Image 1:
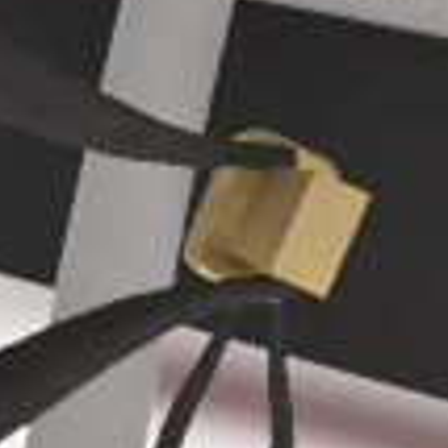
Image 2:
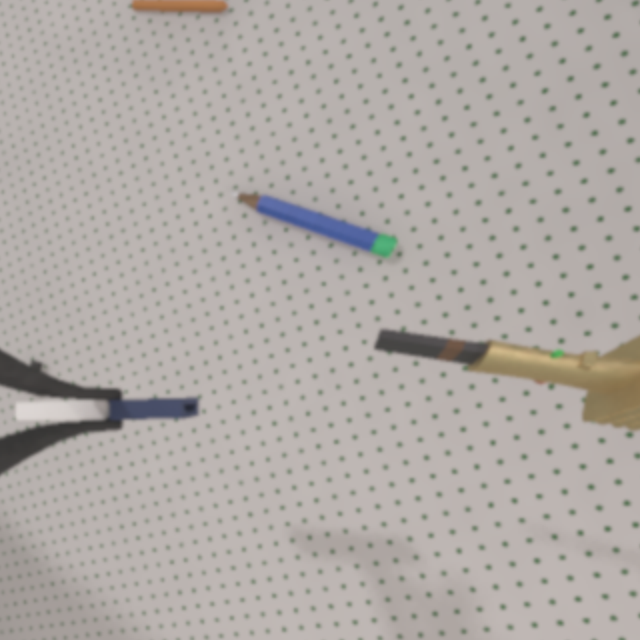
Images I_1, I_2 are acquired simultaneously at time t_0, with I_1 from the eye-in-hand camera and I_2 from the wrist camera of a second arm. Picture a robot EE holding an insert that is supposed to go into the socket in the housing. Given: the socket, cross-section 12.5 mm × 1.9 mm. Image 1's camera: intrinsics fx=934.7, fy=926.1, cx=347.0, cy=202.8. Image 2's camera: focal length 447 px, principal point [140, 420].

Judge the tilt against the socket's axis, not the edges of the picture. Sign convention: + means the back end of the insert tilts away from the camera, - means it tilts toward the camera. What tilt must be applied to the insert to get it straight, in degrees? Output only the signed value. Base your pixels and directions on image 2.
+2.3

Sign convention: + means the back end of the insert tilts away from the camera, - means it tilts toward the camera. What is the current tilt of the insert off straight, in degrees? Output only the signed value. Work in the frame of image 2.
-2.3

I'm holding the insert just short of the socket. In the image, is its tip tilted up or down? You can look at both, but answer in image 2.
Up

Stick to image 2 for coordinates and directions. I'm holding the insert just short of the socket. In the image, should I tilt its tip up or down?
Down

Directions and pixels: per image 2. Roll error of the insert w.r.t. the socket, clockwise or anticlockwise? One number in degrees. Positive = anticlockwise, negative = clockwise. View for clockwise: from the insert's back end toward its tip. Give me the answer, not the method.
-14.6
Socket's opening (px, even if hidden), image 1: [277, 203]
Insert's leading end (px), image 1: [204, 196]
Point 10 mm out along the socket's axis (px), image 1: [278, 203]
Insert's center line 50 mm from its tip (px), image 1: [260, 214]
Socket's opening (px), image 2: [190, 407]
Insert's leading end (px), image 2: [376, 340]
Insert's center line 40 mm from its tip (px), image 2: [593, 373]
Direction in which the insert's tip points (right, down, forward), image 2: [-0.89, -0.24, 0.39]
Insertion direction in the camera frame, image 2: [-0.92, 0.01, 0.39]
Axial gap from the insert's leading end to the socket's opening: 46.6 mm
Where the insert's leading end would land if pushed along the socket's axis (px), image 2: [187, 353]
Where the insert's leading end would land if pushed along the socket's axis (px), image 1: [216, 199]

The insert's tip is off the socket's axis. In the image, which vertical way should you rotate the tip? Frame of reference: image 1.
Down

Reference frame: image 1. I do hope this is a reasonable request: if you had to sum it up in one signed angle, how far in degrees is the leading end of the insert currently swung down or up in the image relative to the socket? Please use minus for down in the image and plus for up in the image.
+4.1°
